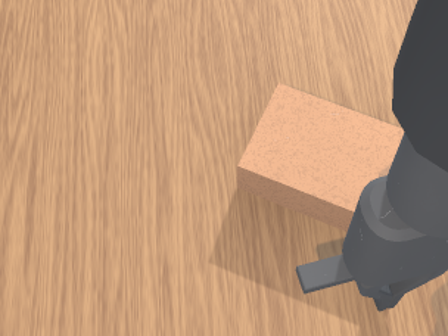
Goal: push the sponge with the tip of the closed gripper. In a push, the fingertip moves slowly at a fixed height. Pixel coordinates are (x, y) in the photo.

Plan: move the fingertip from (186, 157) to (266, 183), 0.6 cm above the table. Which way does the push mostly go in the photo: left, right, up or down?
right

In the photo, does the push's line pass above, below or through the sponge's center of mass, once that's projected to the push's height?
Below it

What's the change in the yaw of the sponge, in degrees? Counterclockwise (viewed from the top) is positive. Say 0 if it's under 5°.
12
